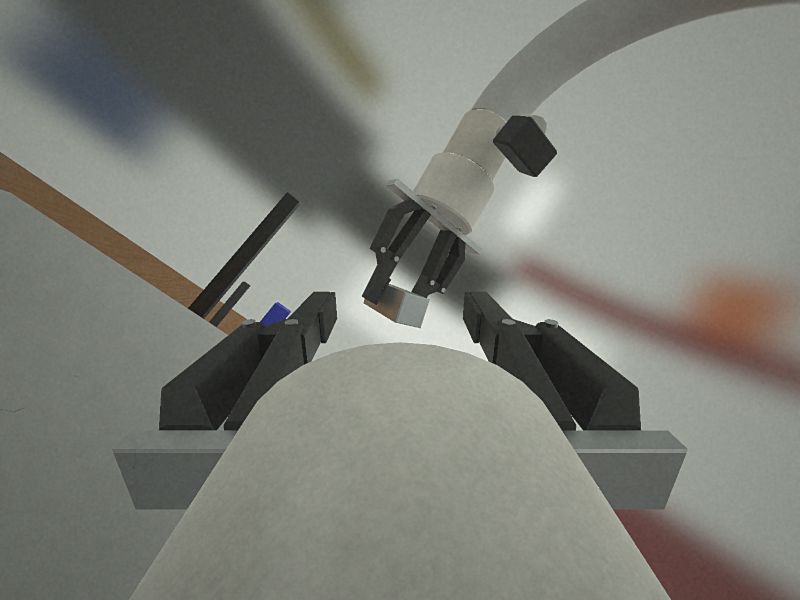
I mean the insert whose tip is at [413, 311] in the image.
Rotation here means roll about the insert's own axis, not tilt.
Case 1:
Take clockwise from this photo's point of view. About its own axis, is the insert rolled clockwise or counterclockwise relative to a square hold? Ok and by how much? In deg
Counterclockwise, 13°

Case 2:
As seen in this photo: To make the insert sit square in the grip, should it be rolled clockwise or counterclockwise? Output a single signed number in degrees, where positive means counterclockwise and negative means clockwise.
-13
